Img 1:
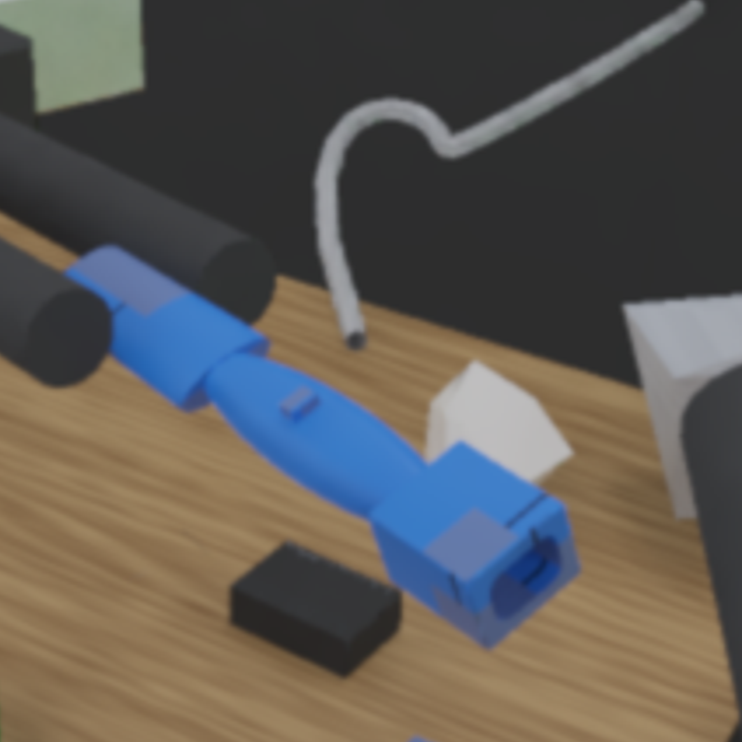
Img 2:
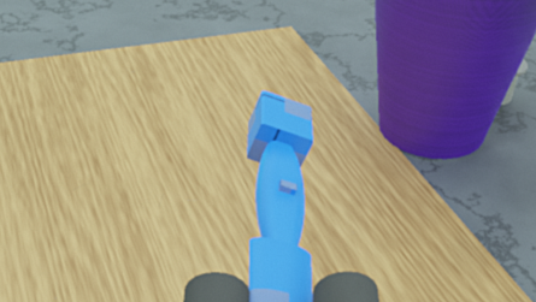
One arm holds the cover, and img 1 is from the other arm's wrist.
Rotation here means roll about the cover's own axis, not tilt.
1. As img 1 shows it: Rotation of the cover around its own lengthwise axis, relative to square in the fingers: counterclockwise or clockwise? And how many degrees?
counterclockwise, 22°
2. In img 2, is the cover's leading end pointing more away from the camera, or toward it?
away
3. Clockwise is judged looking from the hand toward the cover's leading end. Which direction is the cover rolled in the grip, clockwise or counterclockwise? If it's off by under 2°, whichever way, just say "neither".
clockwise
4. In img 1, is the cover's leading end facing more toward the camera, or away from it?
toward
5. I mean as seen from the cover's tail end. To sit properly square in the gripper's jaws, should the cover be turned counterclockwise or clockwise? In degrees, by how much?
counterclockwise, 22°
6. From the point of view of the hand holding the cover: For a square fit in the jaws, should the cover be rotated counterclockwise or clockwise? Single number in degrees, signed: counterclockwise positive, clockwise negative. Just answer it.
22
